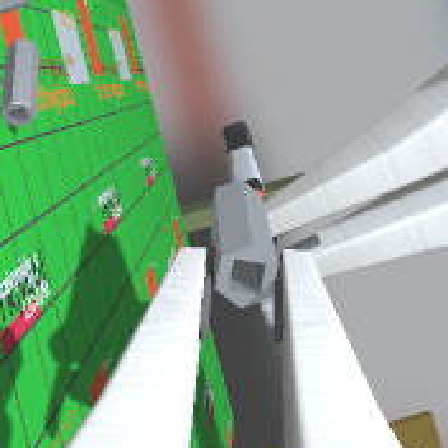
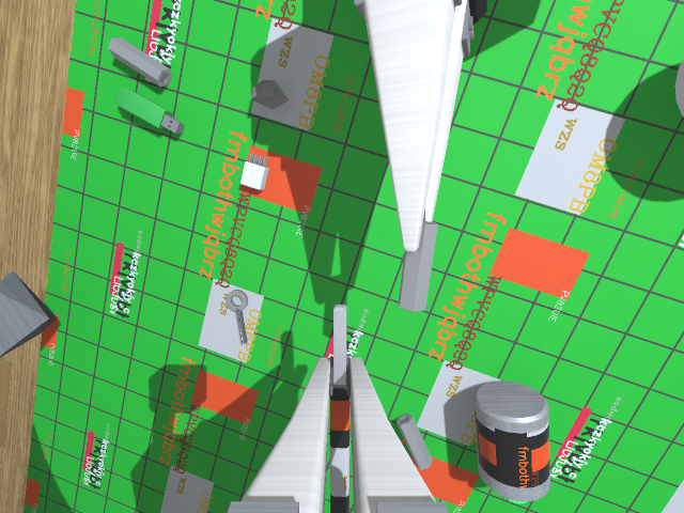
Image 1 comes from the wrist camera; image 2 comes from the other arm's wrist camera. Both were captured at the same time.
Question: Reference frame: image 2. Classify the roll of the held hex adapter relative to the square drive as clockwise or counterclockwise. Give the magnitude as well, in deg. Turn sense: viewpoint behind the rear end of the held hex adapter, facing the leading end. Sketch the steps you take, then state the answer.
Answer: Across its leading end, its midline runs from [398, 303] to [424, 310]
Matched to the square drive, that would run from [397, 305] to [425, 308]
So it's rolled about 30° clockwise
So: Clockwise, 30°
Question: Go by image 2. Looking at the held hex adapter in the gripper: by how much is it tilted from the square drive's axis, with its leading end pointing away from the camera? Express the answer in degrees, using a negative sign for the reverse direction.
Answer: 0
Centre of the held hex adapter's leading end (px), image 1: [236, 204]
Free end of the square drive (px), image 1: [276, 315]
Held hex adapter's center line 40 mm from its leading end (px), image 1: [246, 275]
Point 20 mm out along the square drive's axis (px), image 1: [286, 363]
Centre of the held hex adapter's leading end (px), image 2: [411, 306]
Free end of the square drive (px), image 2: [340, 305]
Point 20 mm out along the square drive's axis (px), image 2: [340, 265]
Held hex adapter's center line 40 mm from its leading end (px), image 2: [422, 223]
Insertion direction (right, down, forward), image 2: [0.00, 0.98, 0.21]
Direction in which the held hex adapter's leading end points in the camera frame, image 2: [-0.08, 0.97, 0.22]
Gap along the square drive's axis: 0.6 mm
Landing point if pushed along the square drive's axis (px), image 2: [411, 308]
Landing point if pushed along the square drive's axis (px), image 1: [235, 203]
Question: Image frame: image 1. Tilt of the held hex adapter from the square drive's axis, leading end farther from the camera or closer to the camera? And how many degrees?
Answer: Farther, 5°
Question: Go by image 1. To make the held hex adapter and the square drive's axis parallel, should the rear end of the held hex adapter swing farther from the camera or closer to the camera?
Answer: Farther
